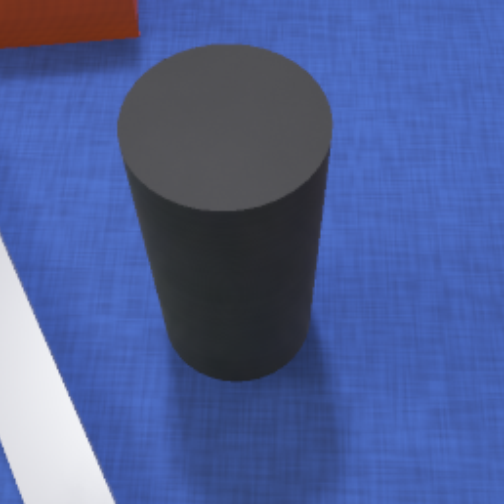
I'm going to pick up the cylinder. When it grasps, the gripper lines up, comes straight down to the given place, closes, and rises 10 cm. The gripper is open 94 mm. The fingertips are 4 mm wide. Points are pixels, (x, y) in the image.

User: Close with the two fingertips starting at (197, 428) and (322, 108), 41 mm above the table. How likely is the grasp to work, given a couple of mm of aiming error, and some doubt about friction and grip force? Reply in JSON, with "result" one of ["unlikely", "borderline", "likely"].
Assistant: {"result": "borderline"}
